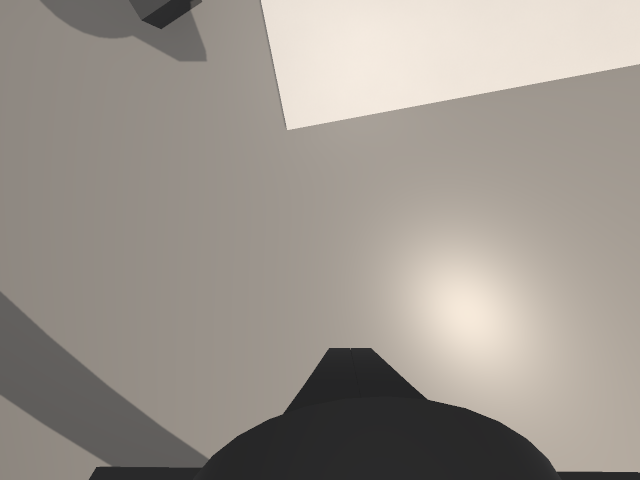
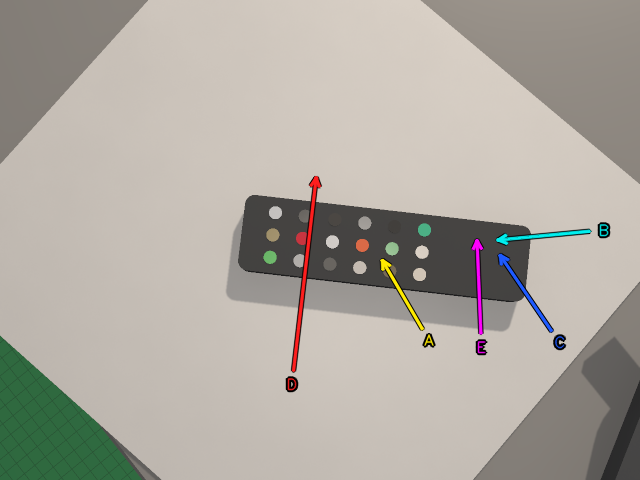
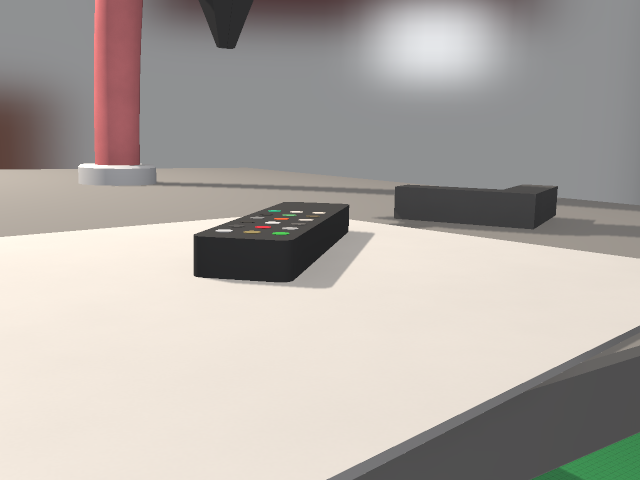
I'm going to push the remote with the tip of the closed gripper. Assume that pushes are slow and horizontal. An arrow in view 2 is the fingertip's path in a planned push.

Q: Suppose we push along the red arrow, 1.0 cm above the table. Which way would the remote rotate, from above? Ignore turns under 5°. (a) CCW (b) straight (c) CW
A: c
